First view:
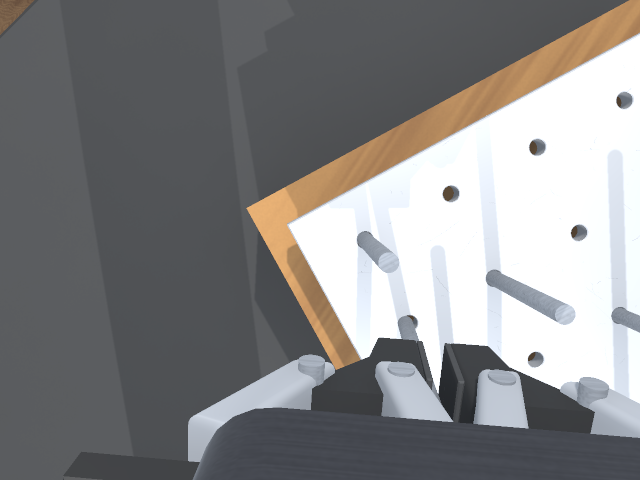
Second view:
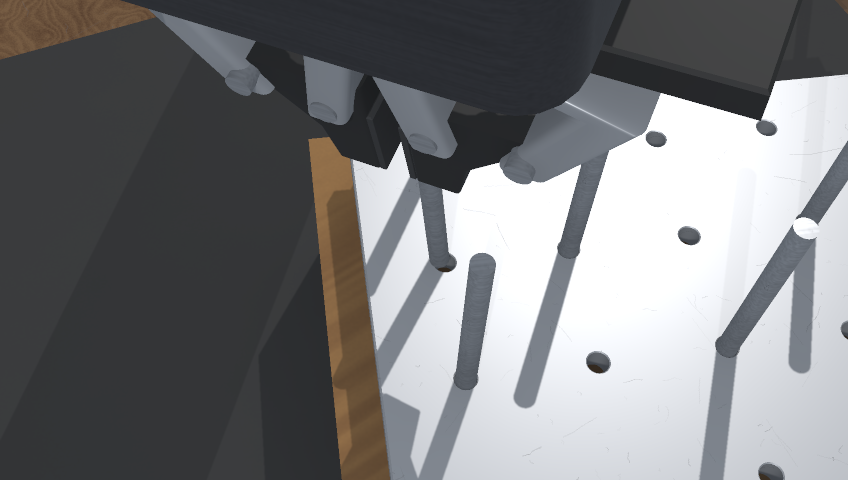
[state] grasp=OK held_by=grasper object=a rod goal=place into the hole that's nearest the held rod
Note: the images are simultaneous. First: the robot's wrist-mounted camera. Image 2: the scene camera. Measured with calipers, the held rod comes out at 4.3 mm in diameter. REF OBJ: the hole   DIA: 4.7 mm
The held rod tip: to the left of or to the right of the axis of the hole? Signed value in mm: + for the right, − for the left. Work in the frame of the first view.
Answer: -1.4
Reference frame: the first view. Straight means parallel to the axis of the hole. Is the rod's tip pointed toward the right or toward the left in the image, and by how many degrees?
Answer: Toward the right, 5°
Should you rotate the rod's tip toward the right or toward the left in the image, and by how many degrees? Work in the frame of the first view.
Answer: Toward the left, 5°
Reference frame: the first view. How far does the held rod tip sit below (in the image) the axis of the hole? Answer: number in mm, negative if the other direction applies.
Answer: -0.2
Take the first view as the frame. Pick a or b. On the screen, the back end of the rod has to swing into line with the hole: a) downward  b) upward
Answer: b
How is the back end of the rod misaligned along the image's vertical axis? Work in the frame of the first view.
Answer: Tilted down
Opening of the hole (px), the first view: [409, 323]
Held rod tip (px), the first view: [405, 323]
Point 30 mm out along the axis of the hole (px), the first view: [433, 354]
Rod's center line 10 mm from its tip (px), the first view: [408, 334]
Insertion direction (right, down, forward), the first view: [-0.03, -0.10, 0.99]
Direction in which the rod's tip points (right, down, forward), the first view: [0.05, -0.17, 0.98]
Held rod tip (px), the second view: [439, 259]
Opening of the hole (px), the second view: [445, 262]
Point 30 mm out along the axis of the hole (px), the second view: [451, 181]
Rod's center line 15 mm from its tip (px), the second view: [434, 223]
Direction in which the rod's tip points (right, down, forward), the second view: [0.07, 0.50, 0.86]
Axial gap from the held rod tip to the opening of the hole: 0.4 mm
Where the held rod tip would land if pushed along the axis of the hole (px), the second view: [439, 259]
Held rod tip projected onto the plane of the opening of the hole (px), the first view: [404, 322]
